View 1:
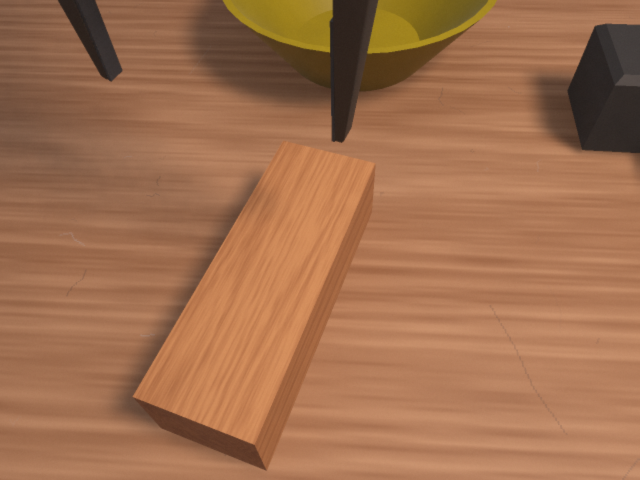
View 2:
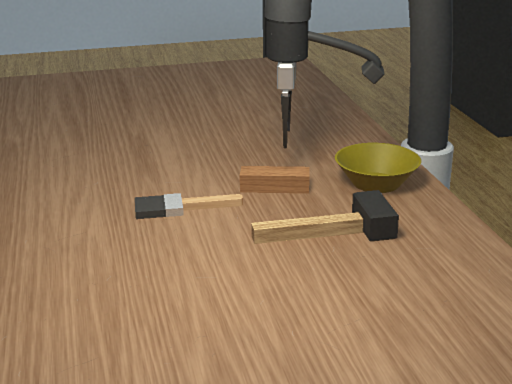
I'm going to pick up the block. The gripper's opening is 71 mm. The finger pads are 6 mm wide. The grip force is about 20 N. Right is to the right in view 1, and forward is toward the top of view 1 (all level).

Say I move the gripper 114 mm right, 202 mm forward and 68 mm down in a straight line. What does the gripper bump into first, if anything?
The bowl
